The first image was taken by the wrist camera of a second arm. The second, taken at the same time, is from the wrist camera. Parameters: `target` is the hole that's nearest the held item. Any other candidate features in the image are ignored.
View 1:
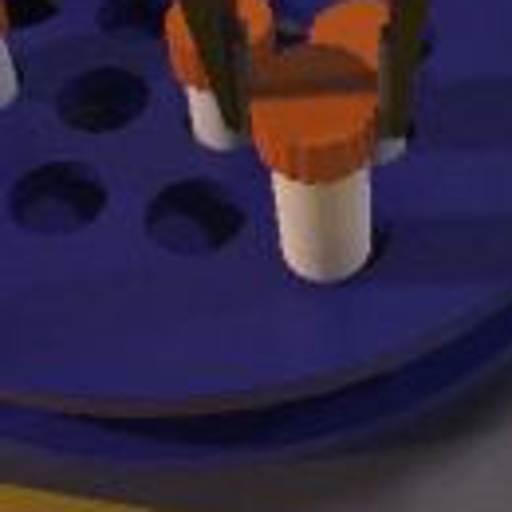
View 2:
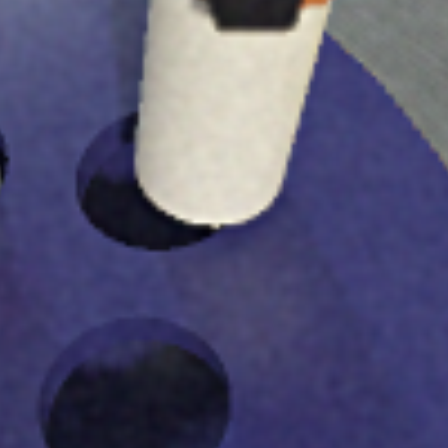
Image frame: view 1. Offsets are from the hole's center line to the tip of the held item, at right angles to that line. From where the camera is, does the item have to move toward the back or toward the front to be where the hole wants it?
back
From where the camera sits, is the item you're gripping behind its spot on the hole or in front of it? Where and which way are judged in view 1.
In front
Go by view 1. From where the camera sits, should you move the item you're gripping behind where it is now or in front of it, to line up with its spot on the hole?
Behind
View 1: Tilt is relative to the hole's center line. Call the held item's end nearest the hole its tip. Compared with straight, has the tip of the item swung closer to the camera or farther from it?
farther
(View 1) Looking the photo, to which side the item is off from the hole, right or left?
Left
